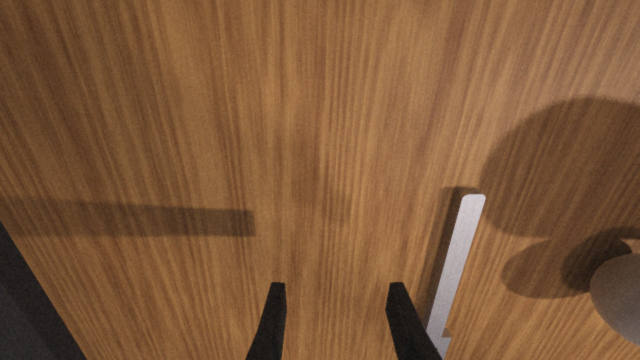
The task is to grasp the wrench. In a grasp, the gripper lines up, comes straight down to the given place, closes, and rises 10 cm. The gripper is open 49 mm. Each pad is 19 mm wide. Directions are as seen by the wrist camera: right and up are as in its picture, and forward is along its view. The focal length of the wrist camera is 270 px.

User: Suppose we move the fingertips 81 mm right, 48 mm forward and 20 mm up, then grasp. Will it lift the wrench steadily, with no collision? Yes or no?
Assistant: Yes

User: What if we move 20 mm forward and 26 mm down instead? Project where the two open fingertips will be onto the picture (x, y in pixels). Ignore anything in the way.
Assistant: [290, 326] and [378, 326]

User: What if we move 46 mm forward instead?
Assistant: [294, 266] and [369, 266]

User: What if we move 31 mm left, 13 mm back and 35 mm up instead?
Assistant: [211, 229] and [324, 230]

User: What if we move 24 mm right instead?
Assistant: [336, 296] and [437, 296]

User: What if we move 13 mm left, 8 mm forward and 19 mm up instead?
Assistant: [263, 252] and [358, 252]
